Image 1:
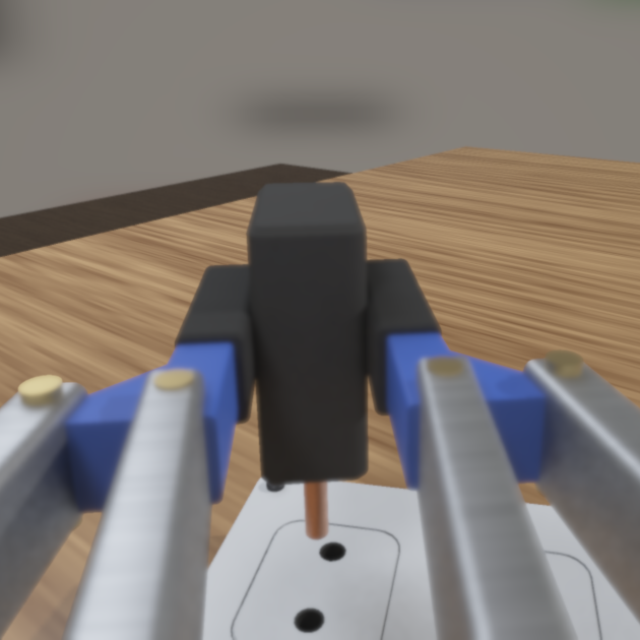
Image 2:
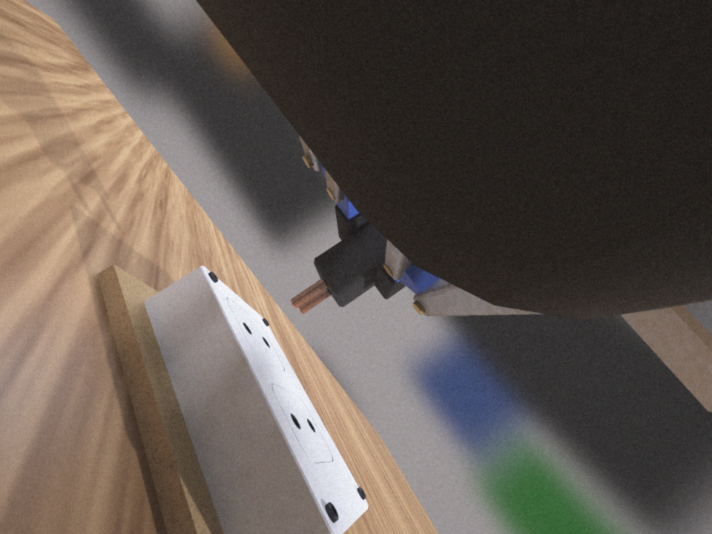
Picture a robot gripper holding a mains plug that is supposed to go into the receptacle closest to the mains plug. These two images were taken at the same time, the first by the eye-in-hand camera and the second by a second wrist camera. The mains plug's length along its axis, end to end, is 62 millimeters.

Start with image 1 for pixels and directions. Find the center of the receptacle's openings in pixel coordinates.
[321, 583]
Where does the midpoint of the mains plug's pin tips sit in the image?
[316, 501]
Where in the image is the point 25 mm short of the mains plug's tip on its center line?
[312, 391]
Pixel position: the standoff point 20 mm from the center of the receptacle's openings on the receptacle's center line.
[319, 503]
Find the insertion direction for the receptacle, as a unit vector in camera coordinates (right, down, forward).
[0.01, 0.96, 0.29]
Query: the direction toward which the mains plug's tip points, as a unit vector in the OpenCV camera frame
[0.01, 0.96, 0.29]
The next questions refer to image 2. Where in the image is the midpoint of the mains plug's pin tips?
[296, 308]
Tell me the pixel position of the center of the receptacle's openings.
[257, 335]
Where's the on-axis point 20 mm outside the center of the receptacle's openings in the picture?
[297, 308]
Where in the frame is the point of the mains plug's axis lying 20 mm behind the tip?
[334, 282]
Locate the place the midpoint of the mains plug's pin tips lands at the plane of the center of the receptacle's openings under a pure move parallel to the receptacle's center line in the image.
[257, 334]
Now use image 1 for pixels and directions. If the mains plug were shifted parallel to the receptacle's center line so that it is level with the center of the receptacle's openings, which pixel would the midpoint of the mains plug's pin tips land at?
[318, 580]
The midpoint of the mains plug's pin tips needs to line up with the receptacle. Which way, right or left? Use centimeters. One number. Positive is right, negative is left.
+0.06
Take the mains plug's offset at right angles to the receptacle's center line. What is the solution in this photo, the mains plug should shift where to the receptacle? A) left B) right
B
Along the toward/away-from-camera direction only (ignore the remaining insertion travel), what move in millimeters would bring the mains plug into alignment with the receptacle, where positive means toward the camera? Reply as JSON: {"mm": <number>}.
{"mm": 1.0}
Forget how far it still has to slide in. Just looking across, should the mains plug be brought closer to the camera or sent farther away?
closer
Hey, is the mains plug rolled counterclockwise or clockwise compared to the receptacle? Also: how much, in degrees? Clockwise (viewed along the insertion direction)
17° counterclockwise
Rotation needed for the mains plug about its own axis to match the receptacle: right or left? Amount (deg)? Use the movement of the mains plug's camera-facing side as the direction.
17° left
